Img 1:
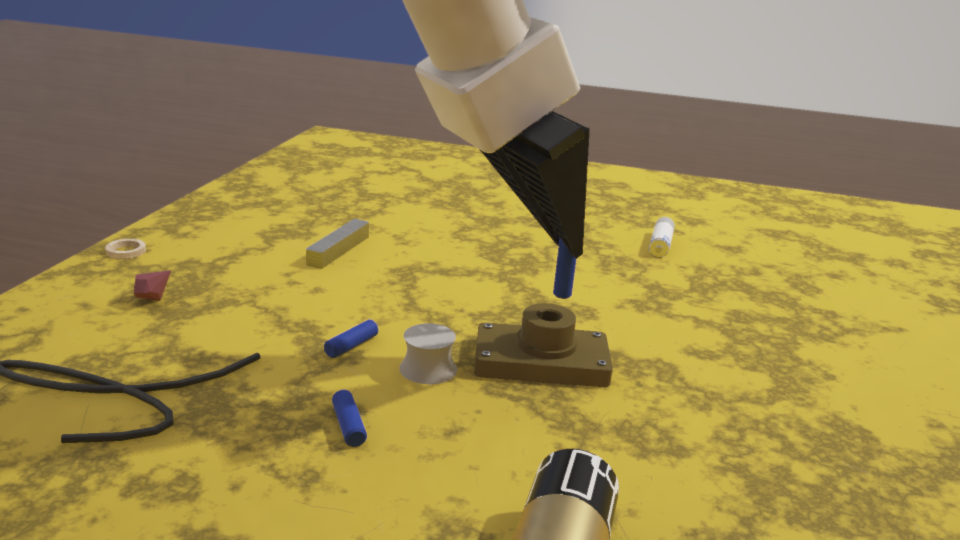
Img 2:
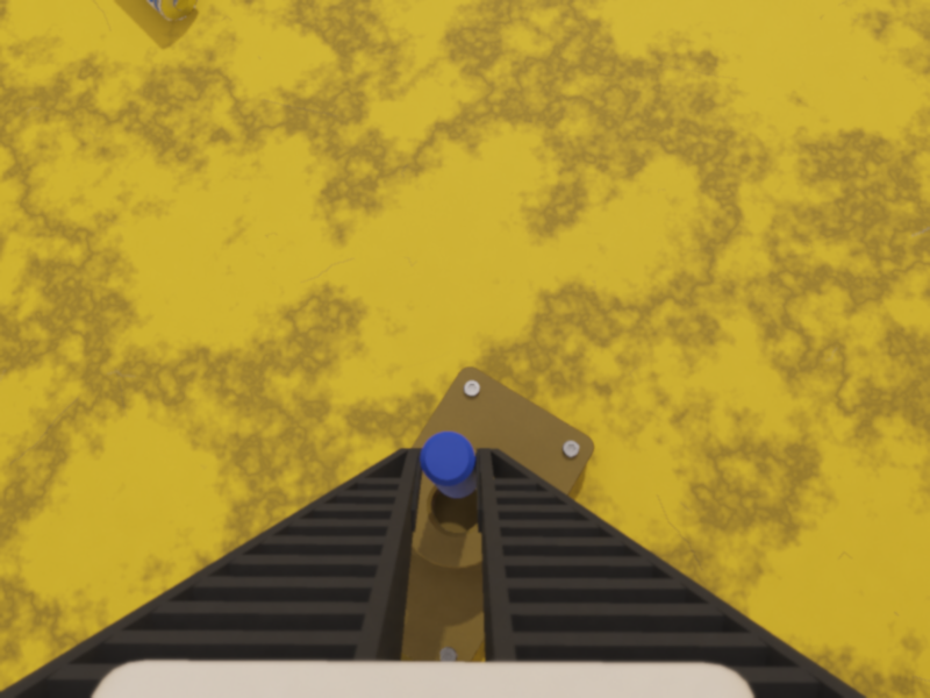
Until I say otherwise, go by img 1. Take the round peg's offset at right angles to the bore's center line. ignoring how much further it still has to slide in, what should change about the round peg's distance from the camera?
make it closer
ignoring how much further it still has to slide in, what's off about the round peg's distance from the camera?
it's too far
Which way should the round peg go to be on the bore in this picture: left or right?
left
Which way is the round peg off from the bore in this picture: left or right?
right
